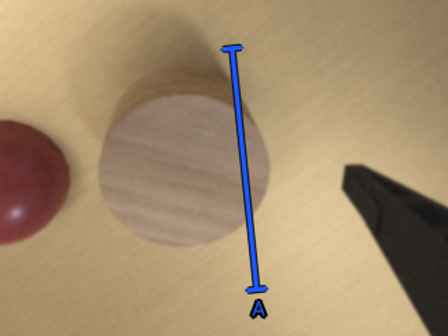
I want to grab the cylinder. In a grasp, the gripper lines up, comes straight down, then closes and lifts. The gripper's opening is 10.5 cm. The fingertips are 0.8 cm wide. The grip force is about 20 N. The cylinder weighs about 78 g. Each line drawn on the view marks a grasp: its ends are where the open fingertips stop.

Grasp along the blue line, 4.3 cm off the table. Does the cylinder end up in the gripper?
No.
